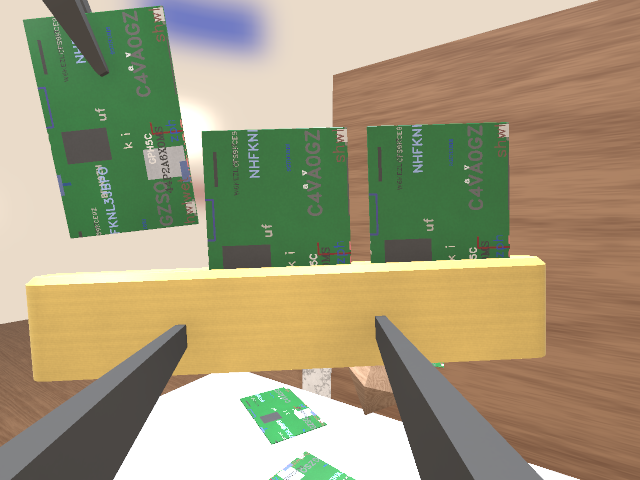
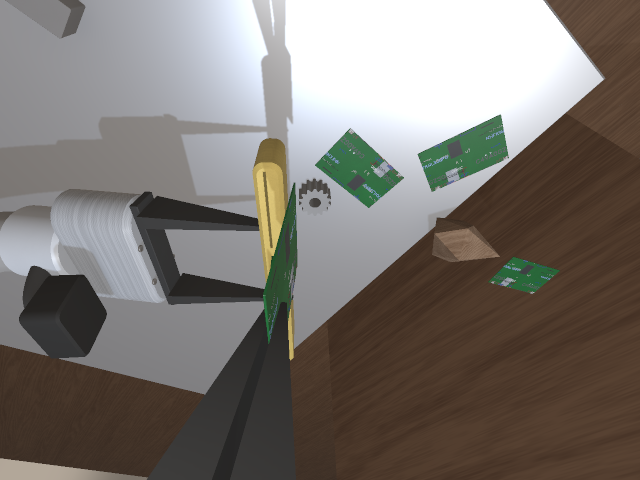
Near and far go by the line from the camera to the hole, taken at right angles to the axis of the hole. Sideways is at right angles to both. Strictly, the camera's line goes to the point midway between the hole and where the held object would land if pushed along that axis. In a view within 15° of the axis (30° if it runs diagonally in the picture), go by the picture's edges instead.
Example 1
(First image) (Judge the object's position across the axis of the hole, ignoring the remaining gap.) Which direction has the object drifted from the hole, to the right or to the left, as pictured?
It has drifted to the right.

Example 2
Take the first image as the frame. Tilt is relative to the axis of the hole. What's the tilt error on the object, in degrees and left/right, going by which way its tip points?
6.2° right

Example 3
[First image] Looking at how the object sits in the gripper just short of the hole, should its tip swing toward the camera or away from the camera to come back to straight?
Its tip should swing 2.0° toward the camera.

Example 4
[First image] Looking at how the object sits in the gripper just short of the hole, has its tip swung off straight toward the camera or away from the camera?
Its tip has swung 2.0° away from the camera.

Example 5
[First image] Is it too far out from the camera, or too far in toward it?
Too far out from the camera, 15.6 mm.
